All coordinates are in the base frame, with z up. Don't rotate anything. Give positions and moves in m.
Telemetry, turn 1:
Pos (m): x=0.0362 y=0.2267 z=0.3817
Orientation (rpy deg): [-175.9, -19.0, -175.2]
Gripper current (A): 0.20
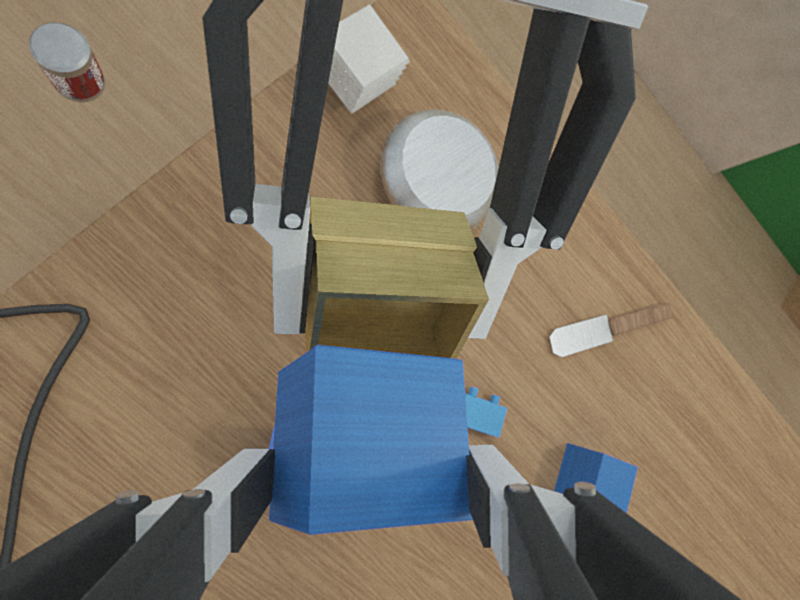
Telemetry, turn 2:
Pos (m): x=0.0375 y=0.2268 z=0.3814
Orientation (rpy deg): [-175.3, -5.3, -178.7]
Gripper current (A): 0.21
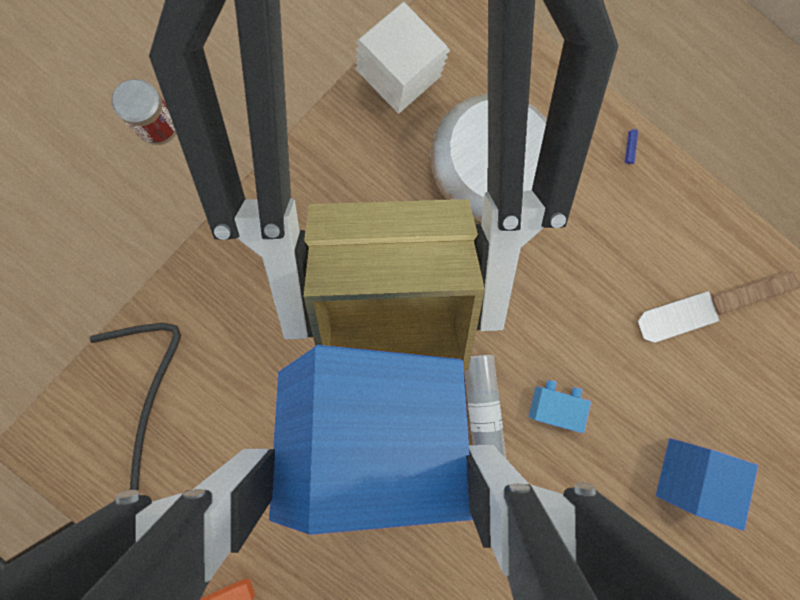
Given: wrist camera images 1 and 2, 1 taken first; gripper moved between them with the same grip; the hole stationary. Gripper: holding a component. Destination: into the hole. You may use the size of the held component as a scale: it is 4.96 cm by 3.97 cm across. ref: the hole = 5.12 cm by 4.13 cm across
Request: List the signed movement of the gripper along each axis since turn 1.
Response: x=0.0013 y=0.0001 z=-0.0003
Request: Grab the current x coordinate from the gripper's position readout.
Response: 0.0375
